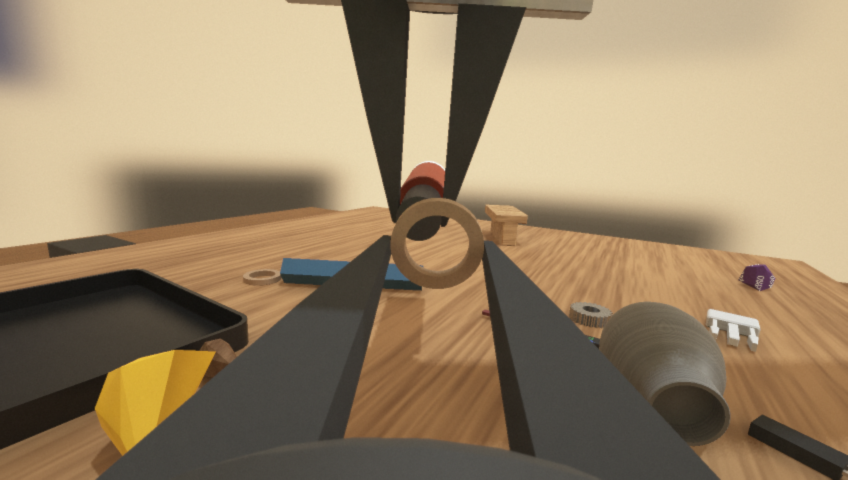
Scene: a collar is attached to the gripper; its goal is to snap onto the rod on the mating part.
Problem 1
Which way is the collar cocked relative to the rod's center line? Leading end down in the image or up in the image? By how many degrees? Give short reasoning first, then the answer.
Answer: Leading end at (437, 241)
10 mm back along its center line: (436, 253)
If it were straight, that would be at (436, 251)
The difference has a component of 1.4 px down in the image
At about 3.14 px/mm, that's 1.4 / 3.14 = 0.4 mm
Its tail end leans asin(0.4 / 10) = 2° that way, so its leading end points up in the image
Answer: up, 2°

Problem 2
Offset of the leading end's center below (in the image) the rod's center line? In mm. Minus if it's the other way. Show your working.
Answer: Leading end at (437, 241), rod at (418, 219)
Gap along the axis ≈ 39.5 mm
Pushed straight on, it lands at (438, 214)
Its miss has a component of 4.9 px up in the image
Scale that way ≈ 2.29 px/mm
Offset = 4.9 / 2.29 = 2.1 mm
Answer: -2.1

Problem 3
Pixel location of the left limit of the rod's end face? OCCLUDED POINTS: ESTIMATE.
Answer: (395, 218)

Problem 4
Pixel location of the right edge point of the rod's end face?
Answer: (441, 219)

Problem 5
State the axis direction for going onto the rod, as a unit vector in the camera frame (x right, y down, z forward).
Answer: [0.05, -0.29, 0.96]

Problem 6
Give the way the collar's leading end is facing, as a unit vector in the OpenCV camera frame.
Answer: [0.06, -0.33, 0.94]

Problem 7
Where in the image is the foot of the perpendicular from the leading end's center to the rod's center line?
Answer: (411, 247)
